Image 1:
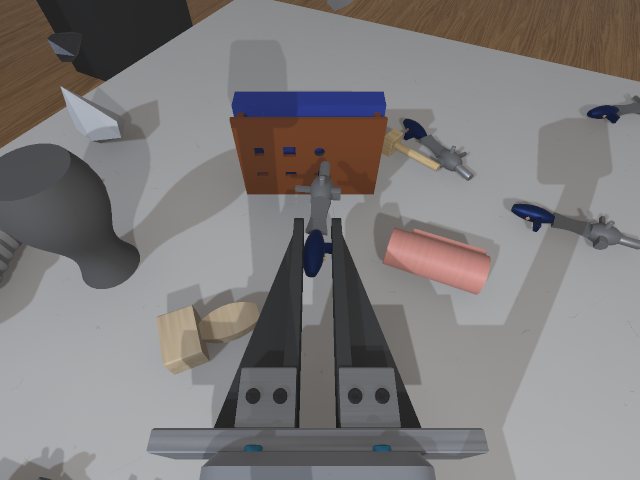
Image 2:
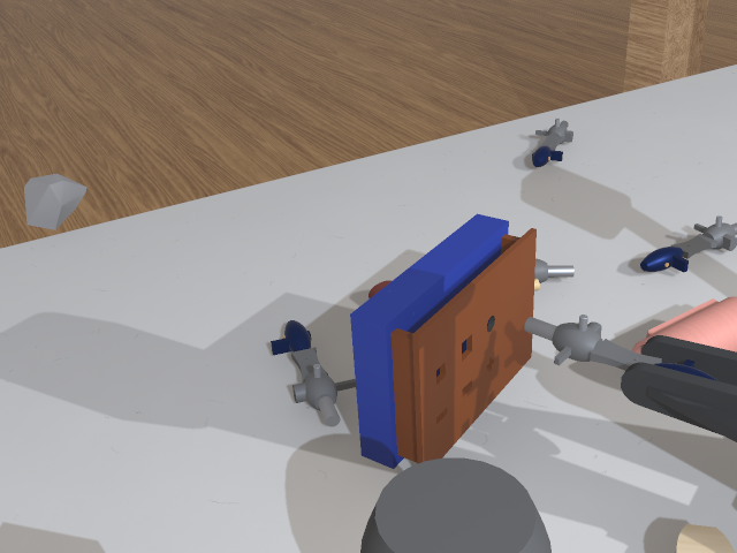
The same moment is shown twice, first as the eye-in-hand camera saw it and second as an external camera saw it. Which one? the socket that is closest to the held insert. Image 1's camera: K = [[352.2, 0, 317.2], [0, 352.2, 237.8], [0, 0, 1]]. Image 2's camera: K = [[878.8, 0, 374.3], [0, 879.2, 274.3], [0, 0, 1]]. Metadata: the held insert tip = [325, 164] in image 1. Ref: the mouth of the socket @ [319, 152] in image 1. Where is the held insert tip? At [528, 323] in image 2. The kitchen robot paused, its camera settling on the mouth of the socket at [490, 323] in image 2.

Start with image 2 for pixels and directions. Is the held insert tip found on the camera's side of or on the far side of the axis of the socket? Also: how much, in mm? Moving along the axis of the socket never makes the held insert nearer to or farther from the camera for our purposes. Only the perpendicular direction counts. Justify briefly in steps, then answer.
Image 2: tip at [528, 323], socket at [490, 323]
Image 1: tip at [325, 164], socket at [319, 152]
Let g be the gap along the axis, d the offset away from image 2's camera, and s the offset downward in image 2
s ≈ -3.3 mm
In image 2 it looks 11.3 mm out along the axis: 0.92 g + 0.39 d = 11.3
In image 1 it looks 3.0 mm across the axis (right is positive): 0.81 d - 0.58 s = 3.0
Solving: g = 11.7 mm, d = 1.3 mm
Answer: far side, 1.3 mm
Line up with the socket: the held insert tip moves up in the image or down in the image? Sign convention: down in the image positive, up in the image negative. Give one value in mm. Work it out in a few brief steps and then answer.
Tip at [528, 323], socket at [490, 323]
Gap along the axis ≈ 11.7 mm
Pushed straight in, it lands at [495, 314]
Its miss has a component of 10.2 px up in the image
Scale that way ≈ 3.09 px/mm
Offset = 10.2 / 3.09 = 3.3 mm
Answer: +3.3
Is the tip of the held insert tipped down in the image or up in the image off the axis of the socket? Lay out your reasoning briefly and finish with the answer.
Tip at [528, 323]
30 mm back along its center line: [615, 355]
If it were straight, that would be at [619, 350]
The difference has a component of 6.6 px down in the image
At about 3.35 px/mm, that's 6.6 / 3.35 = 2.0 mm
Its rear end leans asin(2.0 / 30) = 4° that way, so its tip points up in the image
Answer: up
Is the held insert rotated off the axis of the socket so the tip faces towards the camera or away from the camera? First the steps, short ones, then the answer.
Tip at [528, 323]
30 mm back along its center line: [615, 355]
If it were straight, that would be at [619, 350]
The difference has a component of 2.2 px towards the camera
At about 0.89 px/mm, that's 2.2 / 0.89 = 2.5 mm
Its rear end leans asin(2.5 / 30) = 5° that way, so its tip points away from the camera
Answer: away
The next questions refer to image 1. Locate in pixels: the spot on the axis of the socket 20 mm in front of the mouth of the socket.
[319, 179]
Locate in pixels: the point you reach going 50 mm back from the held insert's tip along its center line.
[314, 247]
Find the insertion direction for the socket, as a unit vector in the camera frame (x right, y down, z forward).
[0.00, -0.81, 0.58]
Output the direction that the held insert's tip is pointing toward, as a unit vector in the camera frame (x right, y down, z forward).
[0.11, -0.81, 0.58]
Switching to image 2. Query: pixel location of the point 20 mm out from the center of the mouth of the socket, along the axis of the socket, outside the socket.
[548, 340]
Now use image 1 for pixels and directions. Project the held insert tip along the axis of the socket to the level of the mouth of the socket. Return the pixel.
[325, 149]
